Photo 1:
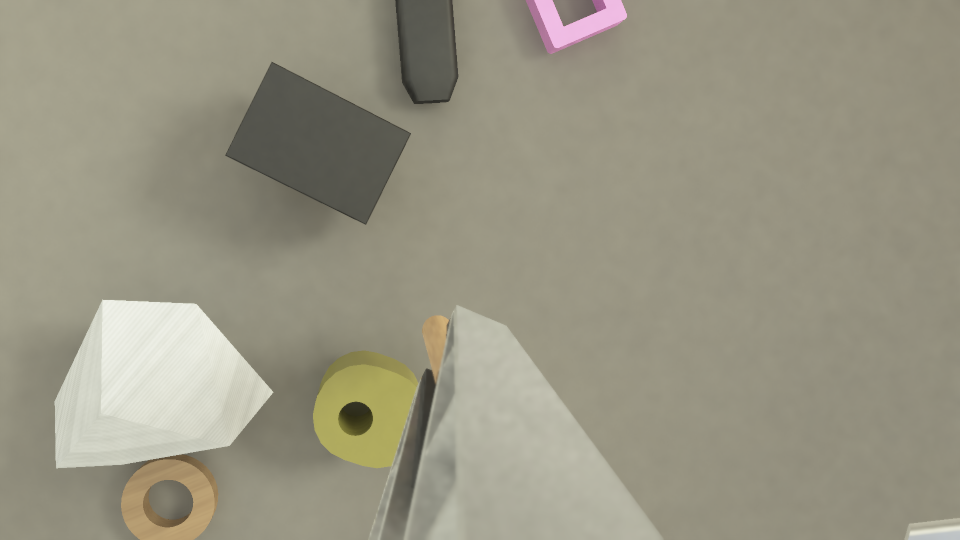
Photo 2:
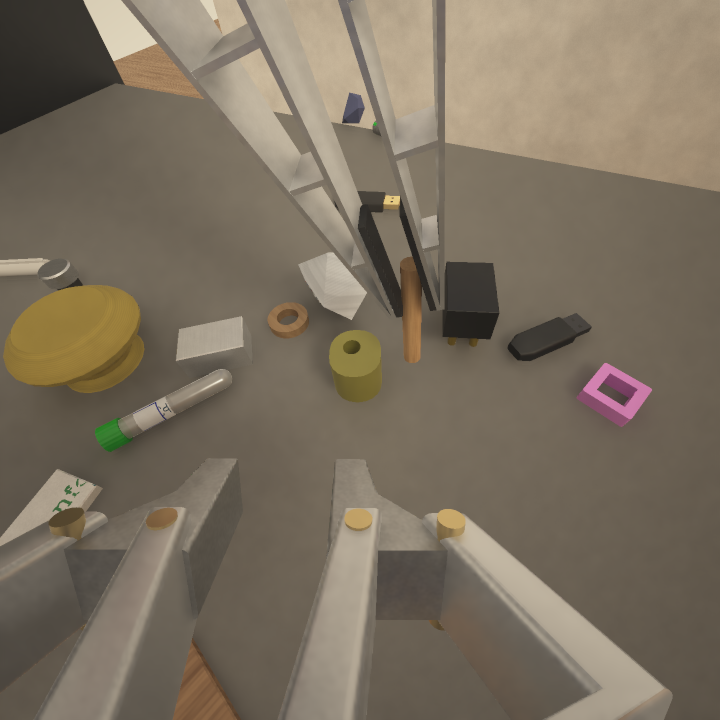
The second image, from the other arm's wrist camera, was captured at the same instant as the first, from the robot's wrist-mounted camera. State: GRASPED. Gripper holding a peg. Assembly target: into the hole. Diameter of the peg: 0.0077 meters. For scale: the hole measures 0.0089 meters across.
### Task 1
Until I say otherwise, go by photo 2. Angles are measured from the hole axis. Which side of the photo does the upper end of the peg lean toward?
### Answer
The left.

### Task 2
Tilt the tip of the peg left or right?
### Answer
Left

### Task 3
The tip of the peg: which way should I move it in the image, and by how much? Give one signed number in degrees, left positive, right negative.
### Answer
3.1°

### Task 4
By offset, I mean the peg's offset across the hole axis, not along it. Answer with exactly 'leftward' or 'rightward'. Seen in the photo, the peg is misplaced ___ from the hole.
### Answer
rightward

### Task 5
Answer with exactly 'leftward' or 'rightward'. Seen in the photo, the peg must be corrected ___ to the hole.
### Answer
leftward

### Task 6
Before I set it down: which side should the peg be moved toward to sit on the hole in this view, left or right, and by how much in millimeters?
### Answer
Left, 28.8 millimeters

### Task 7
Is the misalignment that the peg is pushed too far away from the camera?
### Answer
No

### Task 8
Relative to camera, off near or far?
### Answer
Near

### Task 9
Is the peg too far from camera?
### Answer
No
